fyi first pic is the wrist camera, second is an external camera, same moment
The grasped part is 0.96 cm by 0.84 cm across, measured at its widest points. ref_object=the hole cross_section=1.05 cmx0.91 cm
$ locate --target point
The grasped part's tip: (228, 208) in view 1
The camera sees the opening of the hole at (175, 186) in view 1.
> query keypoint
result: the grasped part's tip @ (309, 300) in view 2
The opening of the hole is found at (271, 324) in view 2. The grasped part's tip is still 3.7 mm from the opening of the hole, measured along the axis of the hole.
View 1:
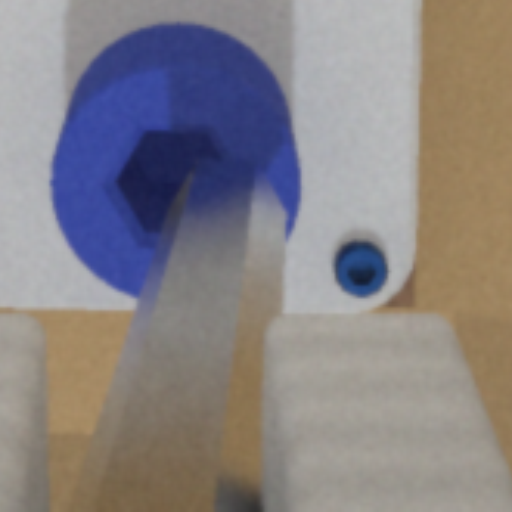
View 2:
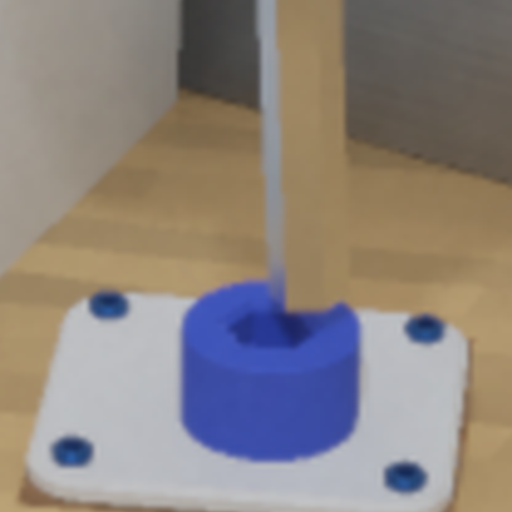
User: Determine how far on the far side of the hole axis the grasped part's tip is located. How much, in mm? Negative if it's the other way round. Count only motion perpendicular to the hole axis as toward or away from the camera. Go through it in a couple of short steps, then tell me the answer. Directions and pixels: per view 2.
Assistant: View 2: leading end at (309, 300), hole at (271, 324)
View 1: leading end at (228, 208), hole at (175, 186)
Let g be the gap along the axis, d the offset away from view 2's camera, and s the offset to the right in view 2
s ≈ 4.4 mm
In view 2 it looks 2.9 mm out along the axis: 0.87 g + 0.5 d = 2.9
In view 1 it looks 1.4 mm out along the axis: 0.39 g - 0.91 d - 0.12 s = 1.4
Solving: g = 3.7 mm, d = -0.6 mm
So: -0.6

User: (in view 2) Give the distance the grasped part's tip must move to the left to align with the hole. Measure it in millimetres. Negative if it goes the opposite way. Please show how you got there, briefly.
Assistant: Leading end at (309, 300), hole at (271, 324)
Gap along the axis ≈ 3.7 mm
Pushed straight in, it lands at (308, 327)
Its miss has a component of 37.1 px to the right
Scale that way ≈ 8.39 px/mm
Offset = 37.1 / 8.39 = 4.4 mm
So: +4.4

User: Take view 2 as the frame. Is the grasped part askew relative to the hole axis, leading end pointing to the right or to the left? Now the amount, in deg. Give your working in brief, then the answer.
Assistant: Leading end at (309, 300)
30 mm back along its center line: (301, 59)
If it were straight, that would be at (318, 72)
The difference has a component of 16.8 px to the left
At about 8.64 px/mm, that's 16.8 / 8.64 = 1.9 mm
Its back end leans asin(1.9 / 30) = 4° that way, so its leading end points to the right
So: Right, 4 deg

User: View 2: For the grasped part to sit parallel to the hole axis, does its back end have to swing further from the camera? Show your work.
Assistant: Leading end at (309, 300)
30 mm back along its center line: (301, 59)
If it were straight, that would be at (318, 72)
The difference has a component of 15.1 px further from the camera
At about 3.96 px/mm, that's 15.1 / 3.96 = 3.8 mm
Its back end leans asin(3.8 / 30) = 7° that way, so its leading end points nearer to the camera
So: No

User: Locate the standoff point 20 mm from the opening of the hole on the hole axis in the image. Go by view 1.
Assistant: (168, 303)

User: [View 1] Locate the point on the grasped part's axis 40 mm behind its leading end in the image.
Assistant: (184, 442)

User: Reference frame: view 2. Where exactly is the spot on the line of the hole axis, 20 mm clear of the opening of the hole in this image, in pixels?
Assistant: (276, 174)

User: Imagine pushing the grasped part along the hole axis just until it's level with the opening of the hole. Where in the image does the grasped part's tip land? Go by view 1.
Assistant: (227, 190)

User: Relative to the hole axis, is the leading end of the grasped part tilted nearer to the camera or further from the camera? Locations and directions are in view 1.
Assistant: Further

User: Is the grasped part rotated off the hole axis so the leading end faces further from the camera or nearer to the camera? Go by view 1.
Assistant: Further
